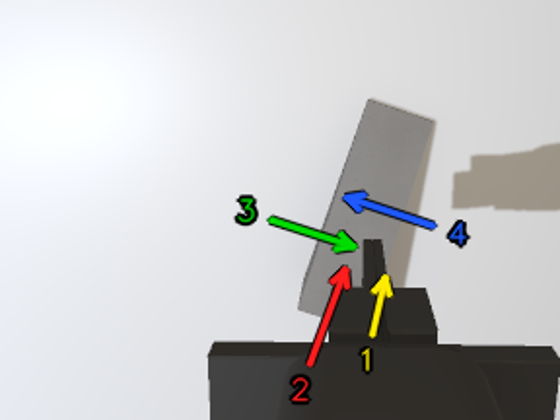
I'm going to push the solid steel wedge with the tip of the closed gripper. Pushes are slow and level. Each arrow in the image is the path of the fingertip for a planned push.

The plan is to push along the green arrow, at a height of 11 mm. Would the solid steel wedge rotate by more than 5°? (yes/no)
yes
